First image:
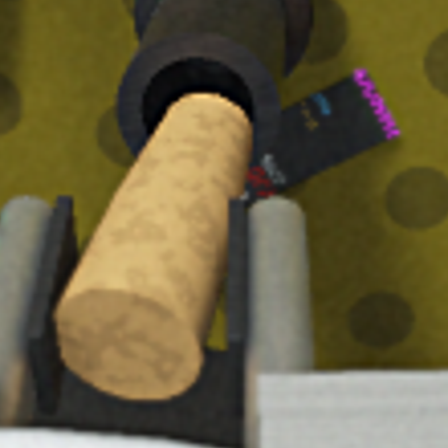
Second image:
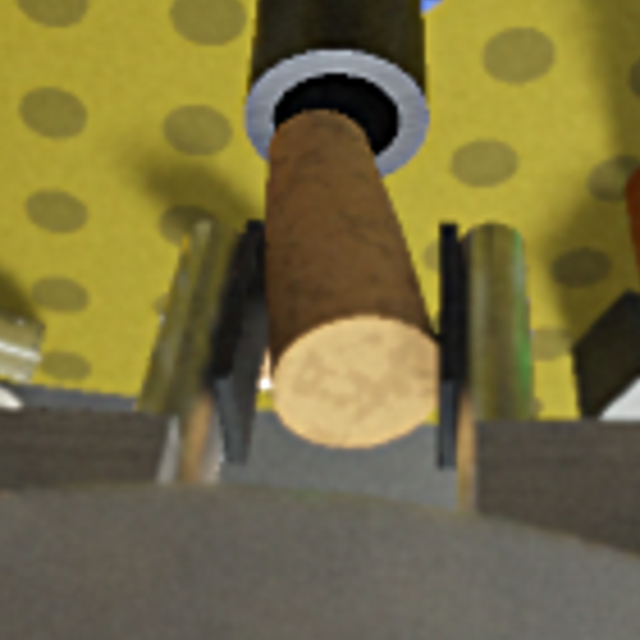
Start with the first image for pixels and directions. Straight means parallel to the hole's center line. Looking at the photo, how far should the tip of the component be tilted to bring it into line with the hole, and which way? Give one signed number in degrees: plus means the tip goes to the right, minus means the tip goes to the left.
-5°

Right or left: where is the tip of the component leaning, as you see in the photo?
right

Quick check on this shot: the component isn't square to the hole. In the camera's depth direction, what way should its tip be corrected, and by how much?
Away from the camera, 14°

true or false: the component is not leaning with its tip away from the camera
true

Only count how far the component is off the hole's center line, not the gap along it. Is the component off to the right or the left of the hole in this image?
The right
